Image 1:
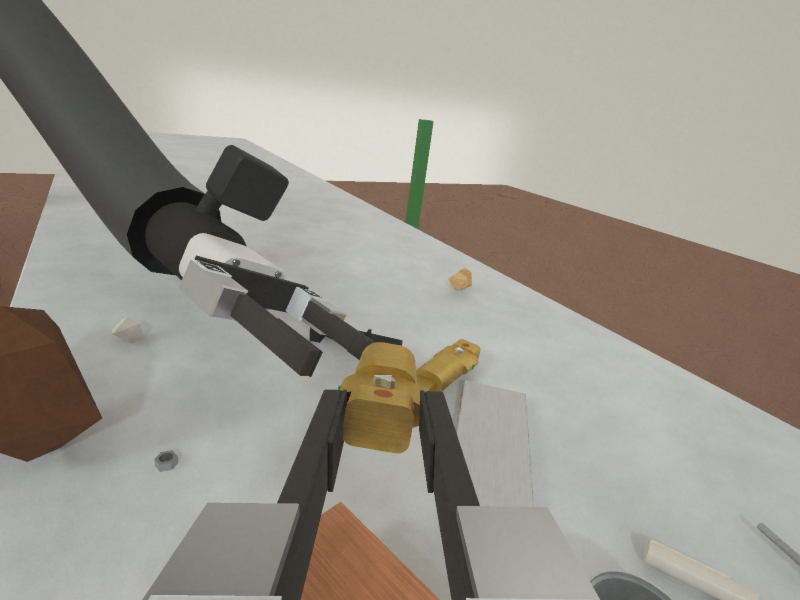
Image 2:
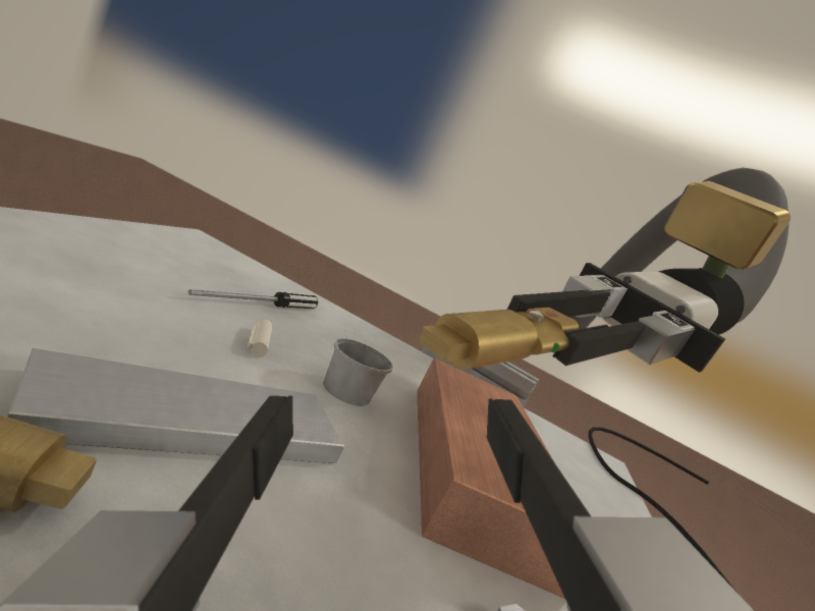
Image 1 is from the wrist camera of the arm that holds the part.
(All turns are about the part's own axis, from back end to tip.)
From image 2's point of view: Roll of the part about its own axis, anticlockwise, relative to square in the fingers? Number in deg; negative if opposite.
8

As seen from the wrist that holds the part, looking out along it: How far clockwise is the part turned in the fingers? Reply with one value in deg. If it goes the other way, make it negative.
8

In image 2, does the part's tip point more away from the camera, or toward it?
Toward

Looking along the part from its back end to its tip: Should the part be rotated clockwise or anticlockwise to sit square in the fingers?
Anticlockwise

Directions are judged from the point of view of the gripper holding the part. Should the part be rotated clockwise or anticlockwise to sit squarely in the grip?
Anticlockwise
